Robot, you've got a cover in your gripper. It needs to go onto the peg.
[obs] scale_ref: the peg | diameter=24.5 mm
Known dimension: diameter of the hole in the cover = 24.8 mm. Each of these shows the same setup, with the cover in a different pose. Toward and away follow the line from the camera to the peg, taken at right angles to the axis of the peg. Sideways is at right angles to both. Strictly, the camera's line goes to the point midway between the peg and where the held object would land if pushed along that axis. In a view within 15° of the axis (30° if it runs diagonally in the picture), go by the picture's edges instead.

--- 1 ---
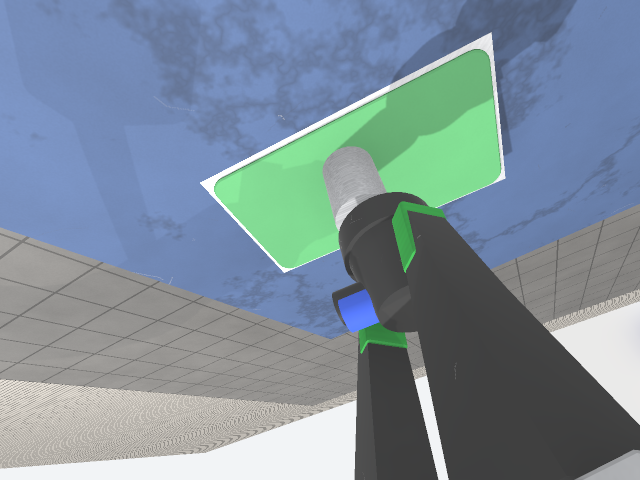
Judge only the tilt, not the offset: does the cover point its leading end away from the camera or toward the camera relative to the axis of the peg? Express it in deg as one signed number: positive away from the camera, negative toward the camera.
+4
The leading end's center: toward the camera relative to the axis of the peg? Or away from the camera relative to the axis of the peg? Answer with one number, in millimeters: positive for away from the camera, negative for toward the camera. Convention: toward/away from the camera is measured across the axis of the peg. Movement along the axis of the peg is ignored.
-4.2
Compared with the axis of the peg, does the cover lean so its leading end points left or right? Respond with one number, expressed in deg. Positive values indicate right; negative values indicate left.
-1
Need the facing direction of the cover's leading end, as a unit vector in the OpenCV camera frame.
[-0.14, -0.65, 0.74]

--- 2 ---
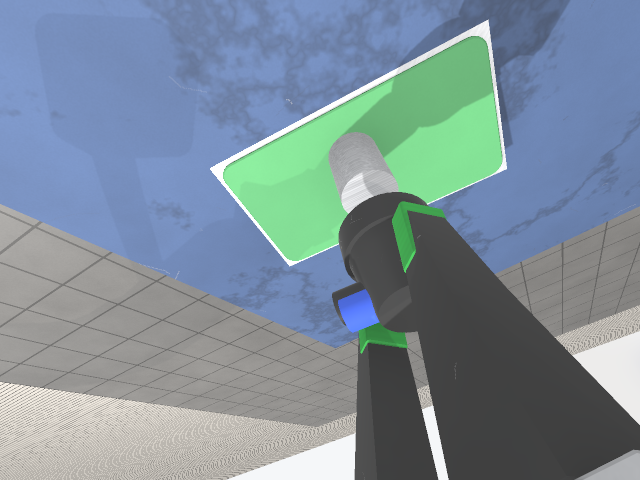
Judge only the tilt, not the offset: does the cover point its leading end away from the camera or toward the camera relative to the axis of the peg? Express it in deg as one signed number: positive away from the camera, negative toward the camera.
0
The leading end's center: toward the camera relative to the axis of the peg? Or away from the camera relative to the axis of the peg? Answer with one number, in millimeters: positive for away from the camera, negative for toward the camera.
0.0
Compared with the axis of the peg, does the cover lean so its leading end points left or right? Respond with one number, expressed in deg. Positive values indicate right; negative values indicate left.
0
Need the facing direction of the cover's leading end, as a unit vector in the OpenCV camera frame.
[-0.14, -0.65, 0.74]

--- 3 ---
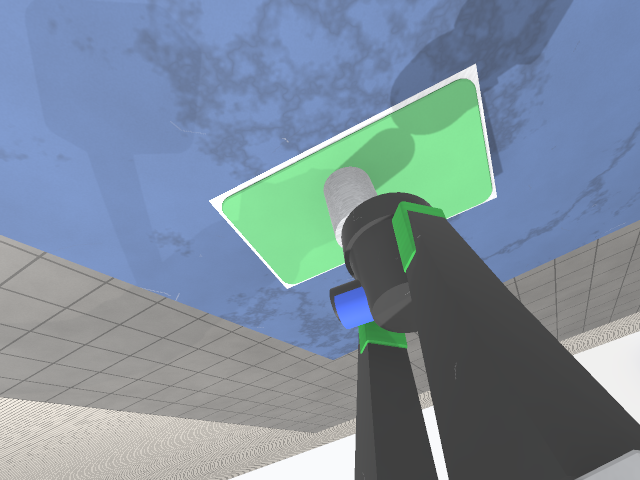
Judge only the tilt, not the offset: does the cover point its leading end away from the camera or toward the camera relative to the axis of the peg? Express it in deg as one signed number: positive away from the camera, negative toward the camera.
+3
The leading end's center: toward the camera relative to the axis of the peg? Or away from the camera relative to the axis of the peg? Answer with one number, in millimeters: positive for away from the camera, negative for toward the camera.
-12.5
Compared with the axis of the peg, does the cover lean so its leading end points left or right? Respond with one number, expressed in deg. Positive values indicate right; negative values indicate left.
+4
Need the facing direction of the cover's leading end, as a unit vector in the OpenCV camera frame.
[-0.05, -0.65, 0.76]

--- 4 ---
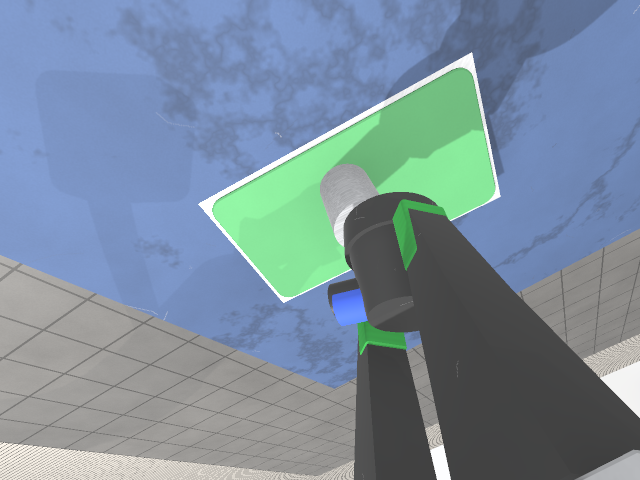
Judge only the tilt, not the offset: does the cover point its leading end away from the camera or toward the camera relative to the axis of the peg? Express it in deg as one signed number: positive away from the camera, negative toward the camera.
-10
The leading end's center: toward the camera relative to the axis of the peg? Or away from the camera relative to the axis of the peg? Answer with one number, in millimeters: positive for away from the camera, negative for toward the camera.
-4.3
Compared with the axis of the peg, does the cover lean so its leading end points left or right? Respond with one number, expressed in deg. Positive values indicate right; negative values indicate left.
+15
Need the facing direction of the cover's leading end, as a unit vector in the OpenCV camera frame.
[-0.01, -0.78, 0.62]

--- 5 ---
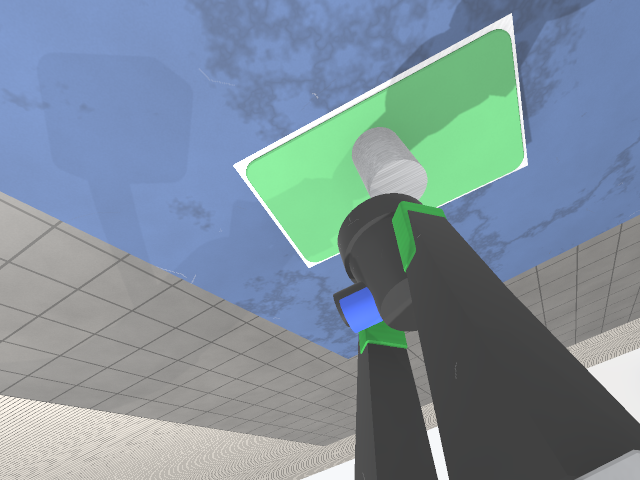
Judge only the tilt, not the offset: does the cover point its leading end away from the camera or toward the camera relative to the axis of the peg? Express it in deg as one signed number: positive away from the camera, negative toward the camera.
+2
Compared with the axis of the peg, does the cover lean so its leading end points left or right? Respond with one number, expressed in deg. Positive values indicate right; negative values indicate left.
-2
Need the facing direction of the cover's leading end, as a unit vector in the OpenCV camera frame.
[-0.16, -0.57, 0.81]

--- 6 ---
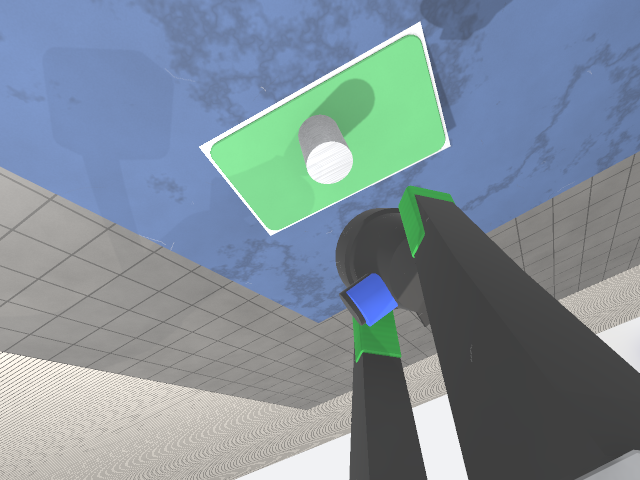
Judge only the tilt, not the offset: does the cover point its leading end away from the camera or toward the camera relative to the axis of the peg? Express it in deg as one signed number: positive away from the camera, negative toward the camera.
+31
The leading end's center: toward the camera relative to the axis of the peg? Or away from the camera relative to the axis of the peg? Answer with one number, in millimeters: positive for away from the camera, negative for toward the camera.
+3.6
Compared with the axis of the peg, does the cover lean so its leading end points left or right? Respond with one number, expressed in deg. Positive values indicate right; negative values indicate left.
-17
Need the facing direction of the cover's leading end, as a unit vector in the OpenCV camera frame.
[-0.23, -0.09, 0.97]

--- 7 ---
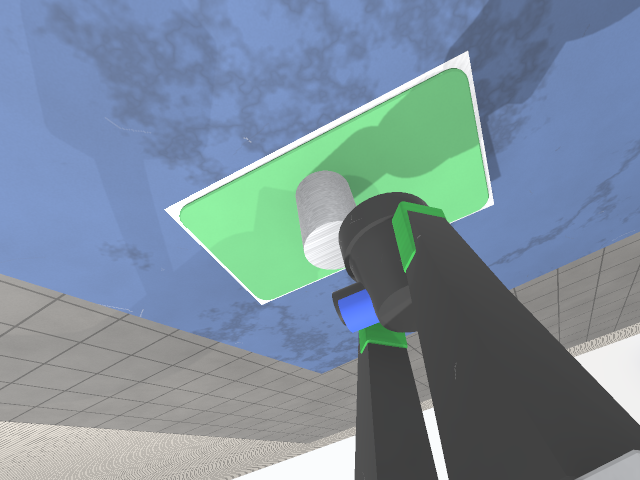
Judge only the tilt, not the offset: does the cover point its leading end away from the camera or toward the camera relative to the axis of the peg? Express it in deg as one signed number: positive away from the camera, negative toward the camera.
0
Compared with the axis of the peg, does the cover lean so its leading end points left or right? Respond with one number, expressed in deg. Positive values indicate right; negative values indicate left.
0
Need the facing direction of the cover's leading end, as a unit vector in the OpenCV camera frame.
[-0.14, -0.65, 0.74]
